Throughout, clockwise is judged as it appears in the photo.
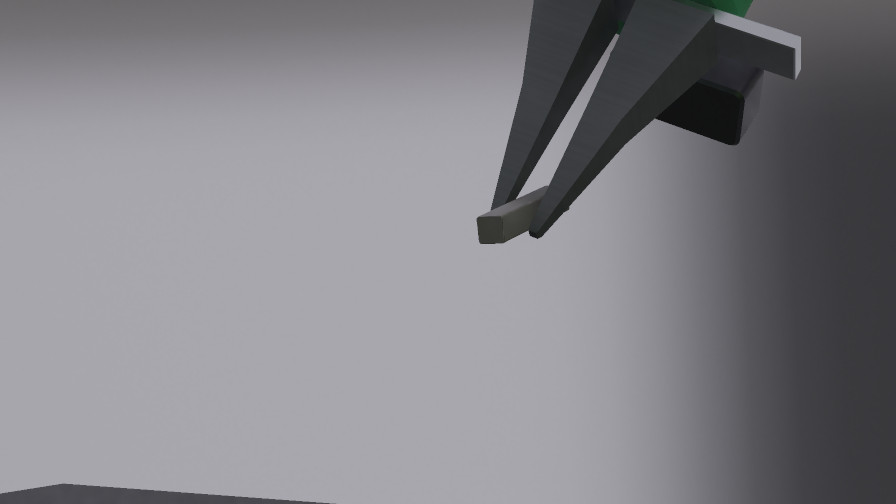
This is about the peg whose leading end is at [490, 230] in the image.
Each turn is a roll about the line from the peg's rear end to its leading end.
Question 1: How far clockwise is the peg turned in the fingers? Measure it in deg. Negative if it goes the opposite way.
-23
